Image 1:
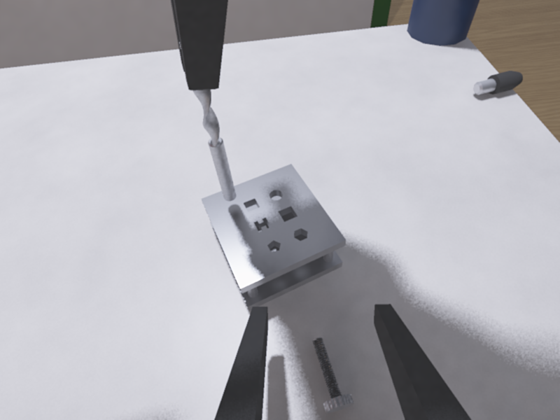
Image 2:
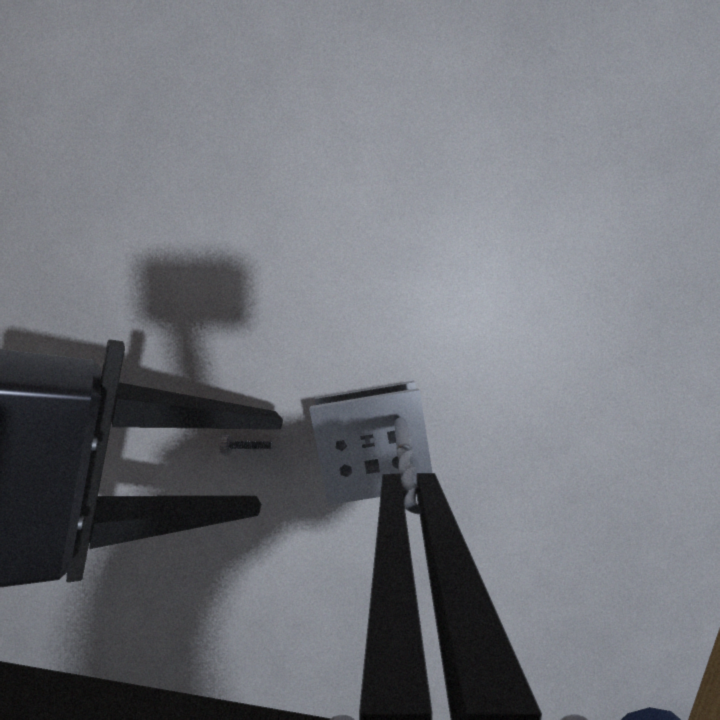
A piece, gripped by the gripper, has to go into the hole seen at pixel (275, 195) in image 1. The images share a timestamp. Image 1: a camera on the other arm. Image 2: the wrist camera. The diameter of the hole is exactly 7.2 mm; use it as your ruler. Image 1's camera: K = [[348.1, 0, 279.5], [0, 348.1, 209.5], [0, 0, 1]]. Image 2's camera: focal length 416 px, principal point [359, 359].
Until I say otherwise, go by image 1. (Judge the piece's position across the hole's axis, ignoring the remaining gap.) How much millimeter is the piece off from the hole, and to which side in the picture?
23.5 mm to the left
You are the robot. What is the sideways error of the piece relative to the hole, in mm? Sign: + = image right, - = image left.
-23.5 mm
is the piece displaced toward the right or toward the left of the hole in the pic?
toward the left
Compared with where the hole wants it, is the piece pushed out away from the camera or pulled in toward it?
Pulled in
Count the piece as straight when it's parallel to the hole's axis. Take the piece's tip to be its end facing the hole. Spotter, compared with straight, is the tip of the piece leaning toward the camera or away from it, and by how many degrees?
Away from the camera, 2°
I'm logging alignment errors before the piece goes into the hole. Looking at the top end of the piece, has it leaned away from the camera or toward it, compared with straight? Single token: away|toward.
toward
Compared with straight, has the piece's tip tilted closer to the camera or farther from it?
Farther from the camera.
